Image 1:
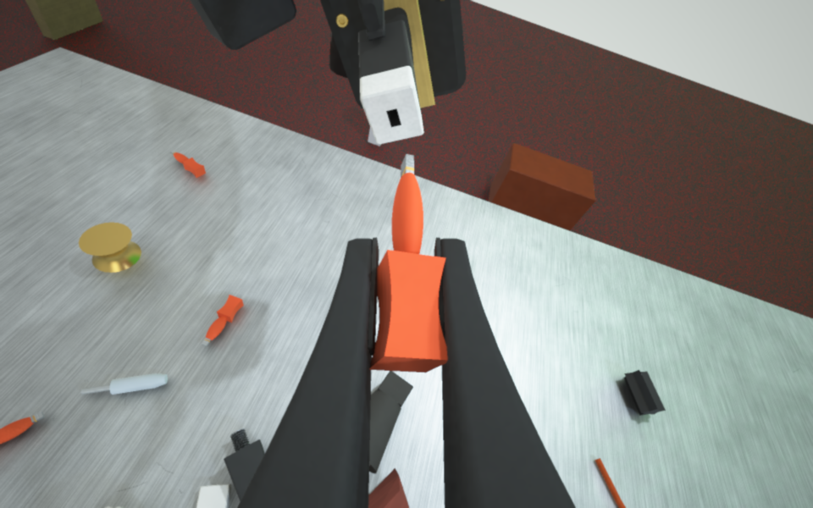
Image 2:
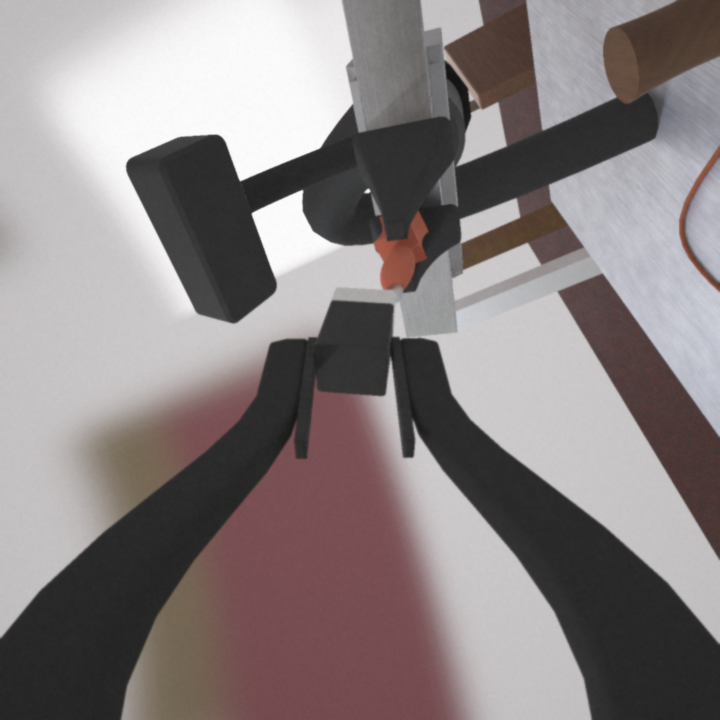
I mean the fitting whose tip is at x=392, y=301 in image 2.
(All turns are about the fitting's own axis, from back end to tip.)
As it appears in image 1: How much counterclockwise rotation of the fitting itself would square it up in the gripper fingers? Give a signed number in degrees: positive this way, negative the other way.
17.0
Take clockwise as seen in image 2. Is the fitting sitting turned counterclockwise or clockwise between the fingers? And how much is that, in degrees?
17.0 degrees counterclockwise
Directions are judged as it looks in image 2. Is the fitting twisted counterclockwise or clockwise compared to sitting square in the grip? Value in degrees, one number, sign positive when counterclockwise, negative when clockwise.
17.0
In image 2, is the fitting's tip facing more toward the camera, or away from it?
toward
